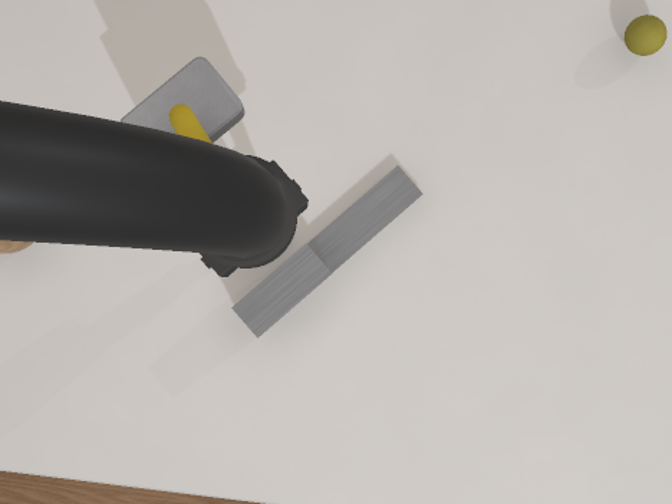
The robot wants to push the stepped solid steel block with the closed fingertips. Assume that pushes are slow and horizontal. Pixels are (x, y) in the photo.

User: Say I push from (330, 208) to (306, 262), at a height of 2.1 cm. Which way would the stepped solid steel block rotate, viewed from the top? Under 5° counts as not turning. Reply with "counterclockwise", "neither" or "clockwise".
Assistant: neither
